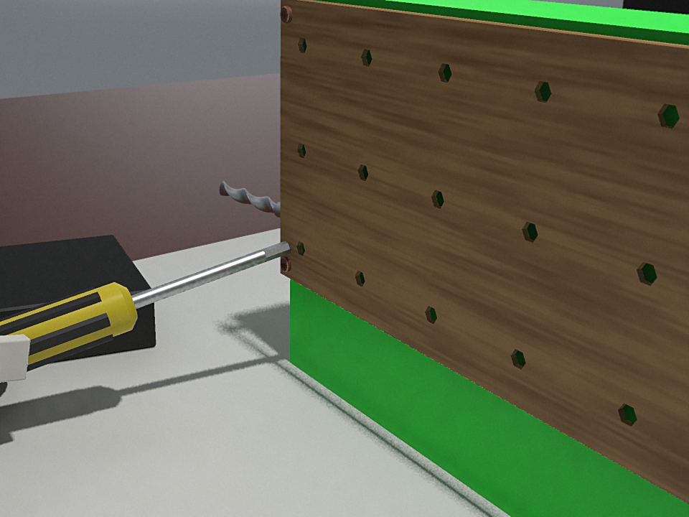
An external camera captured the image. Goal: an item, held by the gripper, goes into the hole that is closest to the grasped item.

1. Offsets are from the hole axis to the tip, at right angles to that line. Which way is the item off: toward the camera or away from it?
Away from the camera, 7 mm.
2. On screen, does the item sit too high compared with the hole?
Yes
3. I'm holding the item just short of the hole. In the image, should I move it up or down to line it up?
down
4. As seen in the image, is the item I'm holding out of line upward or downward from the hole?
upward
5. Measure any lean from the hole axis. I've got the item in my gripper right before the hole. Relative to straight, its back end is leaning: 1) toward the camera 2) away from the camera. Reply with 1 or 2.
2
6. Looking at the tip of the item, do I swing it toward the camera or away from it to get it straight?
Away
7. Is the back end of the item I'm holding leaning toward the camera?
No.
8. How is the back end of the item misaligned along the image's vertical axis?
Tilted down
